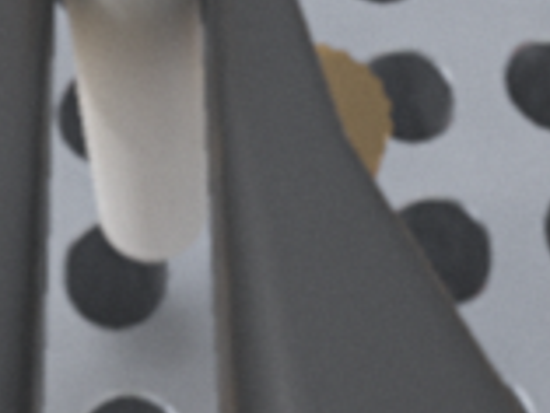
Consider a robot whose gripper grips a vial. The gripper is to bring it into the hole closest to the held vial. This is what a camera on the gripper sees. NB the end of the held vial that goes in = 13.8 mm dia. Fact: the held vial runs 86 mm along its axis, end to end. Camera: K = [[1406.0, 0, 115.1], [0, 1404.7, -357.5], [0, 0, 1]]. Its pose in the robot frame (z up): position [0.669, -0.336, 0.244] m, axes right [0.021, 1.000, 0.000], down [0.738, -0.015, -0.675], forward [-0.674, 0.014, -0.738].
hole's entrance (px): (116, 271)
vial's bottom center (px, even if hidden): (153, 208)
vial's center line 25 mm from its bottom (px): (145, 119)
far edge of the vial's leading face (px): (154, 161)
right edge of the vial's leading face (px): (202, 209)
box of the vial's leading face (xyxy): [105, 161, 202, 258]
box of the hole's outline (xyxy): [64, 218, 169, 327]
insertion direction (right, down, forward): [0.00, 0.67, 0.74]
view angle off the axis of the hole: 18 deg
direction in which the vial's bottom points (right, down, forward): [0.06, 0.69, 0.72]
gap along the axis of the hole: 21.2 mm
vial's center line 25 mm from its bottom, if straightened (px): (158, 125)
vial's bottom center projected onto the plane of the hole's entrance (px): (150, 266)
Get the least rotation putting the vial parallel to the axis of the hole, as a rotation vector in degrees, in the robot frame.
[-3, 2, 0]
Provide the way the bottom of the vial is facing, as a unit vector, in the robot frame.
[0.03, 0.06, -1.00]
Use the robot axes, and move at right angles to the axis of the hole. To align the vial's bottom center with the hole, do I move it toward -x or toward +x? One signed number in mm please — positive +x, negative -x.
0.6
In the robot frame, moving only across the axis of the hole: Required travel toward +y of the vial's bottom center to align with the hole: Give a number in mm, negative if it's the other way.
-4.7
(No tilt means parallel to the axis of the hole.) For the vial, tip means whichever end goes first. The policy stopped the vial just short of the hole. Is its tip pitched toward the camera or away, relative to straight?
Its tip is pitched toward the camera.
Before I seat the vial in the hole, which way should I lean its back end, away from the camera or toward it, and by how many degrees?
Toward the camera, by 2 degrees.
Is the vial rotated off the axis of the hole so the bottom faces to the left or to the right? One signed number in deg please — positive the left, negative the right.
-3
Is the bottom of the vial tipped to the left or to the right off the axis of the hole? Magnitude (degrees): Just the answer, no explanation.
3 deg right
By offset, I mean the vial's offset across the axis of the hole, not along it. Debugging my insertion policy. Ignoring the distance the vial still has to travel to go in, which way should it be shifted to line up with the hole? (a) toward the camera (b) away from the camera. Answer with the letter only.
a
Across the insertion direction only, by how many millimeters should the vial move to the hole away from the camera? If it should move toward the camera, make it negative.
-0.9 mm
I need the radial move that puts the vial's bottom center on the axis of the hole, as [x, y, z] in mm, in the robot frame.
[0.6, -4.7, 0.0]
